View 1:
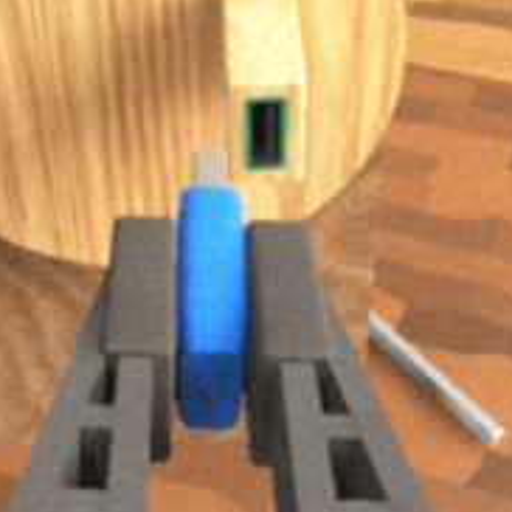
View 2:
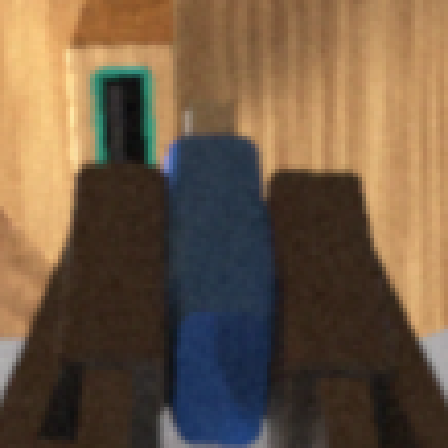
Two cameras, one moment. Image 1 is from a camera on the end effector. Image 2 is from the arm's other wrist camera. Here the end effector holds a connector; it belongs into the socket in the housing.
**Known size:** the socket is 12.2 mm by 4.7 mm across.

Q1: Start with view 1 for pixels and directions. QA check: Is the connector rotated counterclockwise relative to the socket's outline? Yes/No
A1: No

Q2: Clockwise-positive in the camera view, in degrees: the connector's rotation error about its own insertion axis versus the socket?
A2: 5°

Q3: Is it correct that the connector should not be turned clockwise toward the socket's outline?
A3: Yes

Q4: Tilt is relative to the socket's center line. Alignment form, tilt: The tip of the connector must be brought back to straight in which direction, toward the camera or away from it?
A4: The tip must be brought back 8° toward the camera.

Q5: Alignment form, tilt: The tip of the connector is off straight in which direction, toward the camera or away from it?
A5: The tip is off straight by 8° away from the camera.

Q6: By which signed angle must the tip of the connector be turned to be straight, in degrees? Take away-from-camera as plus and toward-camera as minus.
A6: -8°

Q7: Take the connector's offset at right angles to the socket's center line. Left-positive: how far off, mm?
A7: 8.8 mm

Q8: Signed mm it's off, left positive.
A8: 8.8 mm
